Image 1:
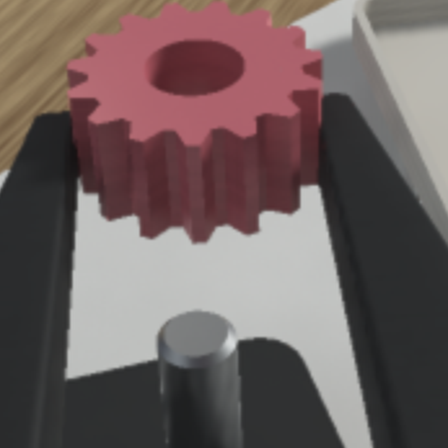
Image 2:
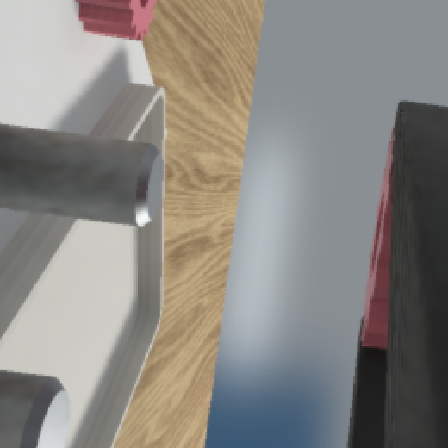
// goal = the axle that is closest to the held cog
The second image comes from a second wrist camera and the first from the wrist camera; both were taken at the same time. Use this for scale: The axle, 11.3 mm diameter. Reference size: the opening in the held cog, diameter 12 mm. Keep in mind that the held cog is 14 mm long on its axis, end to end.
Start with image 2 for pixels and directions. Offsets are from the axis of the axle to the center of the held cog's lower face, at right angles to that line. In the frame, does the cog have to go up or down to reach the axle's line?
It has to go up in the frame.
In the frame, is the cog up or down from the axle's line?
It's down from the line in the frame.
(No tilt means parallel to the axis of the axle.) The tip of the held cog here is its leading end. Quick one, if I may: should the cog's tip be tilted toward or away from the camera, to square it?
Toward
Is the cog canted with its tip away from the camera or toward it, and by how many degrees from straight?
Tip away from the camera, 2°
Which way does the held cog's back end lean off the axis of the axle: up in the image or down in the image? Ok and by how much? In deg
down, 1°
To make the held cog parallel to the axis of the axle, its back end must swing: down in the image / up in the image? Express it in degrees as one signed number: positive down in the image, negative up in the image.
-1
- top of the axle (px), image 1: x=196, y=332
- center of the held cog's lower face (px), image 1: x=200, y=161
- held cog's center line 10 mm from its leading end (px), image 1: x=196, y=96
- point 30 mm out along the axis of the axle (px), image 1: x=182, y=159
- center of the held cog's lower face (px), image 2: x=377, y=234
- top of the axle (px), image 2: x=155, y=186
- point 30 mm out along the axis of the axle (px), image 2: x=374, y=214
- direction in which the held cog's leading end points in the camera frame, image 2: [-0.99, -0.15, -0.02]
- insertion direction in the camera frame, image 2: [-0.99, -0.13, -0.05]
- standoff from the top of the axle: 30.7 mm
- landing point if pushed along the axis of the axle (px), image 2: x=152, y=205
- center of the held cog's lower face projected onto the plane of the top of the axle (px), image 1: x=212, y=339
